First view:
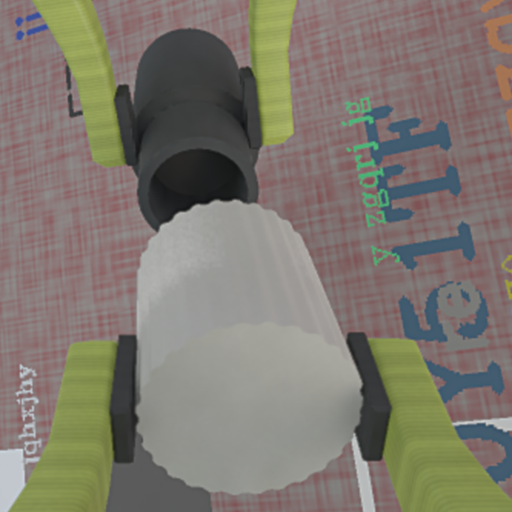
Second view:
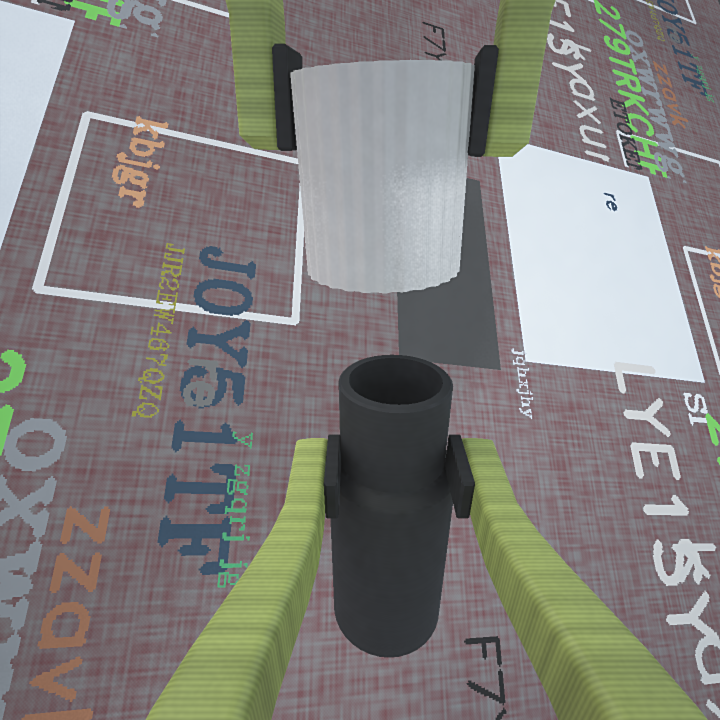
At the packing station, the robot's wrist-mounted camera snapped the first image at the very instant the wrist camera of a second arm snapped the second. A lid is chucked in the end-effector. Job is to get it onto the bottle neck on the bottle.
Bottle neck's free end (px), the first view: (198, 194)
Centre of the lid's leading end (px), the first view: (224, 277)
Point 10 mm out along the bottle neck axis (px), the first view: (200, 221)
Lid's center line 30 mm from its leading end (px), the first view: (249, 410)
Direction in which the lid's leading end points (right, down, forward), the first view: [-0.05, -0.47, 0.88]
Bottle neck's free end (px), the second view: (395, 379)
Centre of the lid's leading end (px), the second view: (382, 267)
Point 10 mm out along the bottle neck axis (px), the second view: (397, 332)
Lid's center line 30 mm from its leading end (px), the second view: (381, 77)
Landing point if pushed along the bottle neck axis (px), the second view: (380, 368)
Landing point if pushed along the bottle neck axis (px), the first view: (215, 215)

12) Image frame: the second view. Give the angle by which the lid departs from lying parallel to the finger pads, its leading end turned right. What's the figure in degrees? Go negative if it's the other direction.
3

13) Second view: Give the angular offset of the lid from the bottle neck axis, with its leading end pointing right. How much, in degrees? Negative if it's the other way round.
2

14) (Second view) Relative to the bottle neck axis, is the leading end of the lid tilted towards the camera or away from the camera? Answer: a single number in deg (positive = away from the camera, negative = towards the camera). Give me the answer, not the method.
1

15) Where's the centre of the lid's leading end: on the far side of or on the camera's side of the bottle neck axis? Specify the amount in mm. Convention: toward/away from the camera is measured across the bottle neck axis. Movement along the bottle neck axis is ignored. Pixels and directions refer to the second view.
Far side, 4 mm

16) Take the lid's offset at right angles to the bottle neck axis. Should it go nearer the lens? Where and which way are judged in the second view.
Yes
